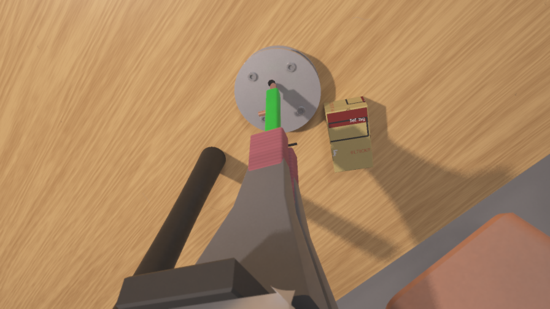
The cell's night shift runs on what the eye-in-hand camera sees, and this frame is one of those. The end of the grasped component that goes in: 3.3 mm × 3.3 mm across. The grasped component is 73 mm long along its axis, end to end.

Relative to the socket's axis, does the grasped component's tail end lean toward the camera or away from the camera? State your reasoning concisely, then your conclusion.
If it were straight, the grasped component would be seen about 16° from end-on
It's seen about 34° from end-on
Its tail end leans 34 - 16 = 18° away from the camera, so its tip points toward the camera
So: Away

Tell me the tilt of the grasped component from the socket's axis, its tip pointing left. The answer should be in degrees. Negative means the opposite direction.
9

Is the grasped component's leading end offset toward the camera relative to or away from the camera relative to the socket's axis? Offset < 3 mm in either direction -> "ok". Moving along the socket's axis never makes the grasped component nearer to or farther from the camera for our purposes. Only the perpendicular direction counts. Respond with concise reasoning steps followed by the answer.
Tip at (273, 83), socket at (271, 83)
Gap along the axis ≈ 2.1 mm
Pushed straight in, it lands at (273, 82)
Its miss has a component of 1.1 px toward the camera
Scale that way ≈ 1.74 px/mm
Offset = 1.1 / 1.74 = 0.6 mm
So: ok
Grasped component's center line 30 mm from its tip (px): (273, 118)
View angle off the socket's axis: 16°
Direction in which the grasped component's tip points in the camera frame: [0.00, -0.71, 0.70]
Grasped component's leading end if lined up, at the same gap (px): (271, 84)
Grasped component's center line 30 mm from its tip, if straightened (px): (268, 100)
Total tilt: 20°
